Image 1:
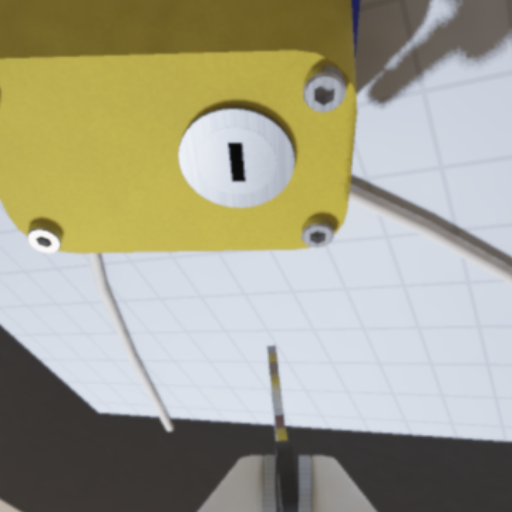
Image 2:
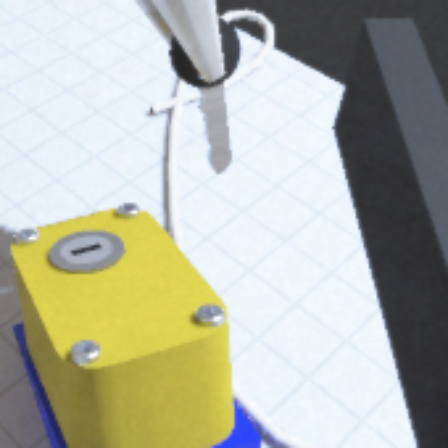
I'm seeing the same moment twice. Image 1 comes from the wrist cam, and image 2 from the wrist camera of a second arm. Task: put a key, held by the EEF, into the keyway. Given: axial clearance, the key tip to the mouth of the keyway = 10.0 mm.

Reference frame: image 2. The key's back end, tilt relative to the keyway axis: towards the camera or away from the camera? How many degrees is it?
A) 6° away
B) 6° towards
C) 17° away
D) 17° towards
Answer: A
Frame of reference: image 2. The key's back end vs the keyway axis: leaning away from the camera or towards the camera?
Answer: Away
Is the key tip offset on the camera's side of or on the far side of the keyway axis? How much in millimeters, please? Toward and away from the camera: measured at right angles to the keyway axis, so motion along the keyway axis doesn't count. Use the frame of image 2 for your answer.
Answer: Far side, 17.3 mm
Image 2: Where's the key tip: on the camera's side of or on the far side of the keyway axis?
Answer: Far side
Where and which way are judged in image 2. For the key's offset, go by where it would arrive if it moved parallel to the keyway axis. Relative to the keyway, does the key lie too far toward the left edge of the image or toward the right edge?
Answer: It lies too far toward the right edge.
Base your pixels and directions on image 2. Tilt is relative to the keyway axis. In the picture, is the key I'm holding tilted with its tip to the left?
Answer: No
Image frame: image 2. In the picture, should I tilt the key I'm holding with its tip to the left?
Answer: Yes
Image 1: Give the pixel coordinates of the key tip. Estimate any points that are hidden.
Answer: (271, 348)
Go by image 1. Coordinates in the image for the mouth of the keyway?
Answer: (237, 162)
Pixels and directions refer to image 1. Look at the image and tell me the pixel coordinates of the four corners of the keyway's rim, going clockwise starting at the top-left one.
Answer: (227, 142), (242, 141), (246, 181), (231, 181)
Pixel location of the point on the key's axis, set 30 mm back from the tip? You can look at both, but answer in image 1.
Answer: (284, 470)
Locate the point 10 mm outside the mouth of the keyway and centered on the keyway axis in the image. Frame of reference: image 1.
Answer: (234, 206)
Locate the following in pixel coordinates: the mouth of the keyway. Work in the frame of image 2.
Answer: (86, 249)
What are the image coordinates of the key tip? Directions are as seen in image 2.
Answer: (219, 172)
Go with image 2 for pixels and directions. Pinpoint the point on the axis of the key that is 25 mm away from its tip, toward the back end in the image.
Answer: (208, 83)
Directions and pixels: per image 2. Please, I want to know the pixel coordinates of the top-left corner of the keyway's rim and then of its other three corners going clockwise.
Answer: (70, 251), (99, 243), (102, 248), (73, 255)
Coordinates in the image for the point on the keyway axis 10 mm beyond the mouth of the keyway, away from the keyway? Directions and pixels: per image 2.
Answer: (81, 215)
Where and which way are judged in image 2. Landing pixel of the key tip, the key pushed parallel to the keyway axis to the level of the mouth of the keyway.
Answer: (221, 204)
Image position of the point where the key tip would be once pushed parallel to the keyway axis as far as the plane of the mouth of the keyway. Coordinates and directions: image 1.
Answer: (271, 311)
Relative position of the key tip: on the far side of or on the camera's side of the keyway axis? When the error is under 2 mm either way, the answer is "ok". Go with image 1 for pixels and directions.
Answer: Far side
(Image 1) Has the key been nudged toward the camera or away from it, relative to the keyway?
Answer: Away from it
